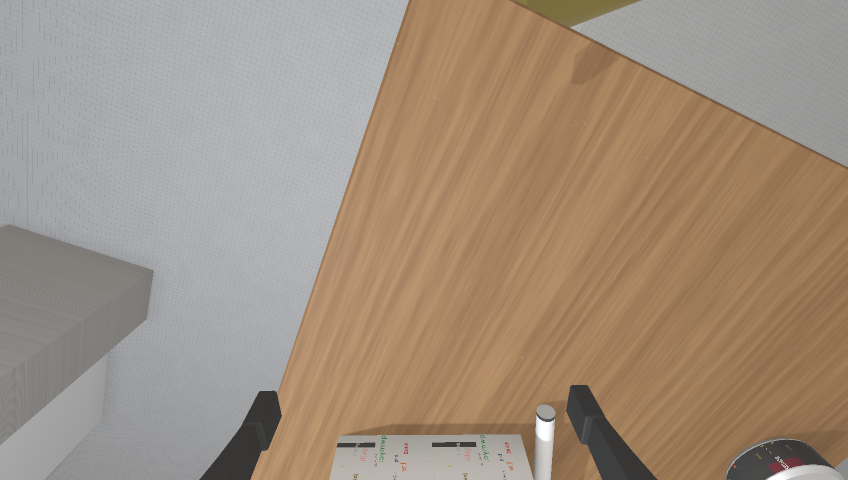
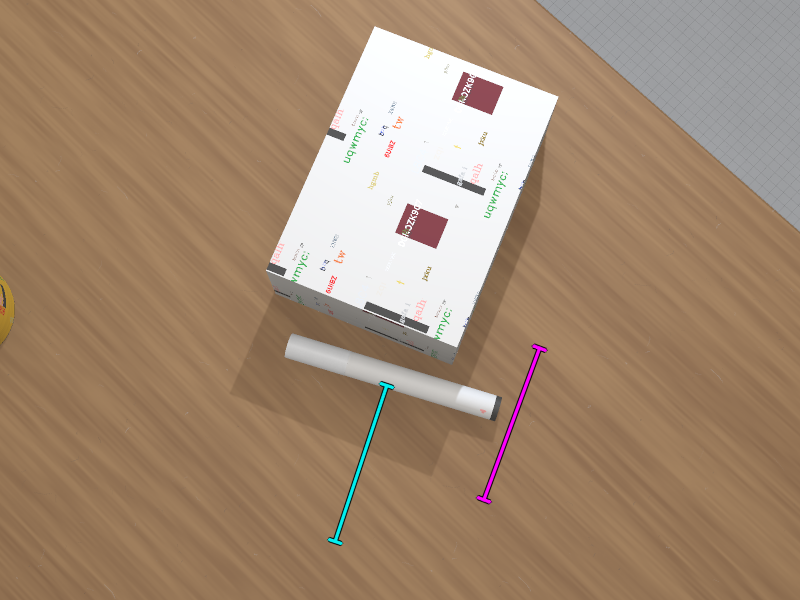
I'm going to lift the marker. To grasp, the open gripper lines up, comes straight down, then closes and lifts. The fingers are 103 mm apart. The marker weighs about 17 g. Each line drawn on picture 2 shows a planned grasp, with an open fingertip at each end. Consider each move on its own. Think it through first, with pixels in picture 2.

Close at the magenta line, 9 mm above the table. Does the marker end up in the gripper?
Open fingertips: (483, 499) and (539, 348)
Way in: clear.
Between the pads: nothing. They close 6 mm to the side of it.
Answer: No

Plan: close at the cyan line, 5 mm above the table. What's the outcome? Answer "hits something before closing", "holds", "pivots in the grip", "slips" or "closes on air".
Open fingertips: (335, 541) and (386, 385)
Way in: a finger hits the marker at (380, 371).
Answer: hits something before closing
